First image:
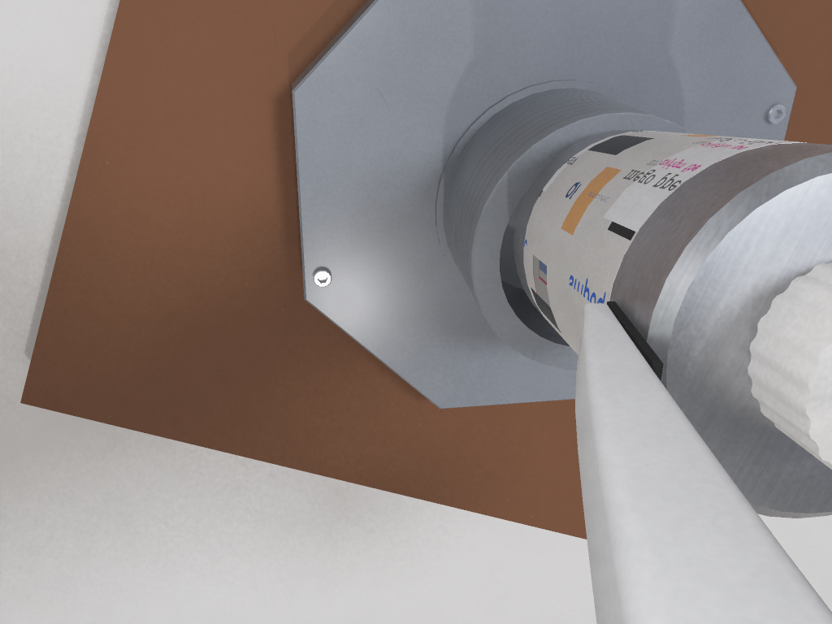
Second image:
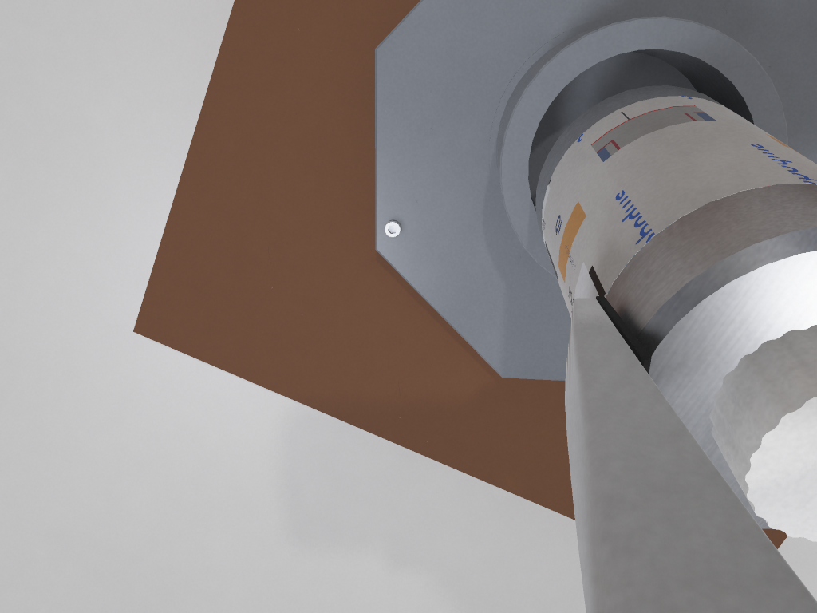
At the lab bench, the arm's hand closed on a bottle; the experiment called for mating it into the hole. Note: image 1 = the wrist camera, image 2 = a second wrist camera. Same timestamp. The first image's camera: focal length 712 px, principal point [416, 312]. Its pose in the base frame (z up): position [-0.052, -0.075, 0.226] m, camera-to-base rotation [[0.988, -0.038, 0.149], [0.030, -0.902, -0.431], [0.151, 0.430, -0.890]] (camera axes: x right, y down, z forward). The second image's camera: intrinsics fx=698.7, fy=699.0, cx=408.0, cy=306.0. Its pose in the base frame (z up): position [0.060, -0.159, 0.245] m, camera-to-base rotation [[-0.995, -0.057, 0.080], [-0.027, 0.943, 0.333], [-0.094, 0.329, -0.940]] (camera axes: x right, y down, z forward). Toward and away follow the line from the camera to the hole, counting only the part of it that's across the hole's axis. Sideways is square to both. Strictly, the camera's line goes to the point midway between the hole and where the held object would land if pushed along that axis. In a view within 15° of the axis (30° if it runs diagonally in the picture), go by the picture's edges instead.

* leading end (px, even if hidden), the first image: [616, 238]
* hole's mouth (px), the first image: [605, 252]
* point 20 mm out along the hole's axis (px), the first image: [640, 284]
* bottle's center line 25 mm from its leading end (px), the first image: [659, 259]
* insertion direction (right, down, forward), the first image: [-0.15, -0.43, 0.89]
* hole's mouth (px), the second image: [640, 167]
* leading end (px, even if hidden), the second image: [641, 192]
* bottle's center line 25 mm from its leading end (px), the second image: [673, 234]
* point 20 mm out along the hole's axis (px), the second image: [661, 181]
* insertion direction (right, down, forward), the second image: [0.09, -0.33, 0.94]
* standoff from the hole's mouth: 4.3 mm
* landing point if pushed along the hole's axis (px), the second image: [637, 189]
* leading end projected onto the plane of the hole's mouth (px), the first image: [608, 232]

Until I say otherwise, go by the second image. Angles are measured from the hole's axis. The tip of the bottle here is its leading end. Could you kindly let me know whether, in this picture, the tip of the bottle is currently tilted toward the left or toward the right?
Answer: The tip is tilted toward the left.

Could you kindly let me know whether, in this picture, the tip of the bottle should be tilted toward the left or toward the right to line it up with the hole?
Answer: The tip should be tilted toward the right.

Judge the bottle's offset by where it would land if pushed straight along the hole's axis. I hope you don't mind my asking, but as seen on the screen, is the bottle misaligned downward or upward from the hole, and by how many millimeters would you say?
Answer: Downward, 5.2 mm

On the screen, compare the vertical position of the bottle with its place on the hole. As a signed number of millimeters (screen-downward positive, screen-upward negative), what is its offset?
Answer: +5.2 mm

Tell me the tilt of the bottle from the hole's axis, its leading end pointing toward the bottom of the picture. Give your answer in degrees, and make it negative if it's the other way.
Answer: -9.8

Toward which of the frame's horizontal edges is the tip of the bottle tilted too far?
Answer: Toward the top edge
